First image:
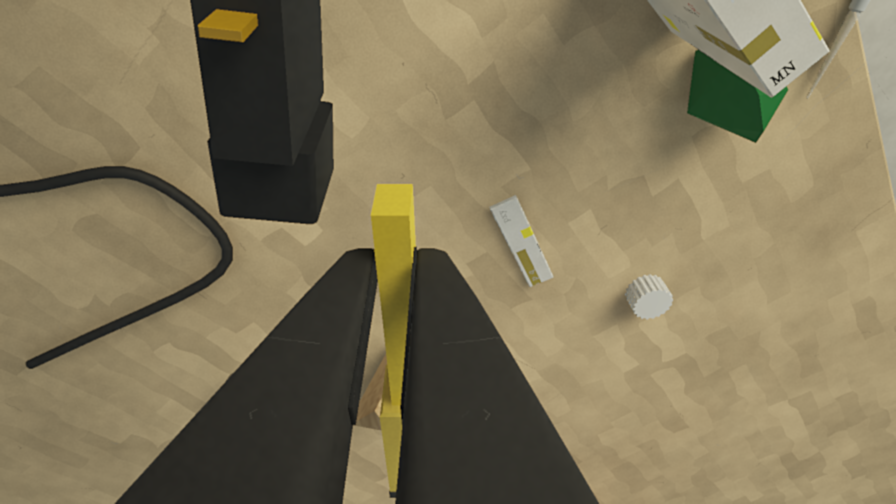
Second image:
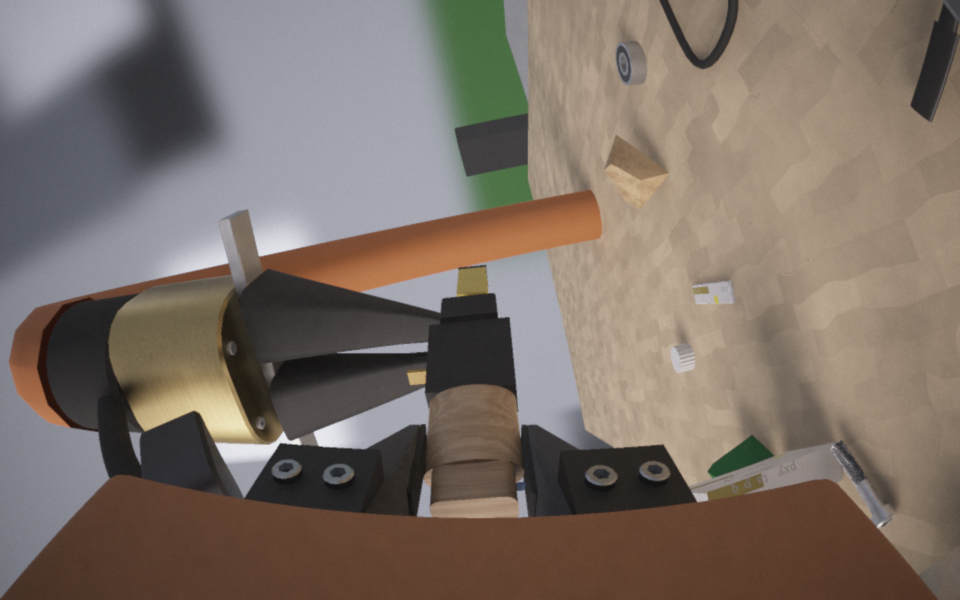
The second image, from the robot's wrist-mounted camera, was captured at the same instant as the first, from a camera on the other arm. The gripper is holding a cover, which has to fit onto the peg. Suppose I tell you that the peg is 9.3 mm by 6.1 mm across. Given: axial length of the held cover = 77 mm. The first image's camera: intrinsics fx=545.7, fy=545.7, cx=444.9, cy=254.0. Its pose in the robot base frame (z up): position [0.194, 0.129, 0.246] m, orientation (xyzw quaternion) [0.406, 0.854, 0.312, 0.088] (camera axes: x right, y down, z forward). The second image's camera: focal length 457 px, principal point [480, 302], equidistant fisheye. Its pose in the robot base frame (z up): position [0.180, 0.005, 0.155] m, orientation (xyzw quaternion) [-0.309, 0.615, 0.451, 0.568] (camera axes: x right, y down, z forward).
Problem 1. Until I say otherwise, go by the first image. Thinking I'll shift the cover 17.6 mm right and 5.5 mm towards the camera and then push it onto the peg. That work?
Not yet. Tilt the cover's tail end 6.8 degrees left, pivoting on its leading end. Then make that move, and slide it straight on.
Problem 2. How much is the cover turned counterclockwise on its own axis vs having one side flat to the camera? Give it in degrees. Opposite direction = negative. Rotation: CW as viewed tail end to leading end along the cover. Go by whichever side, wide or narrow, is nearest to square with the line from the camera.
-15.3
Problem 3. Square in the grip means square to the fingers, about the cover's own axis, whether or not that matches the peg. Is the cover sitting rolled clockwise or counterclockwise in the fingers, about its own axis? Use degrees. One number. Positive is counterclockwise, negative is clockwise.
6.1
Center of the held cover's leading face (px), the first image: [281, 190]
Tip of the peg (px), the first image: [392, 199]
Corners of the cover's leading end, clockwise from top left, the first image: [250, 159], [334, 167], [316, 226], [217, 217]
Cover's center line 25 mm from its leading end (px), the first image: [268, 34]
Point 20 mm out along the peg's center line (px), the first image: [382, 79]
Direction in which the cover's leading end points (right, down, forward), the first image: [-0.12, 0.77, 0.62]
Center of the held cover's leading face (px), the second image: [470, 313]
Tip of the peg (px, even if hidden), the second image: [473, 359]
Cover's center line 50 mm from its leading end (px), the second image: [472, 421]
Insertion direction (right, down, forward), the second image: [-0.01, -0.40, 0.91]
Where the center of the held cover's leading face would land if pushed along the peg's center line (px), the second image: [470, 312]
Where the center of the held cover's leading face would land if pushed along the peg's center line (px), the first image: [282, 195]
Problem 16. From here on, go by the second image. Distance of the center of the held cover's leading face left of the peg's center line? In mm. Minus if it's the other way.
0.9
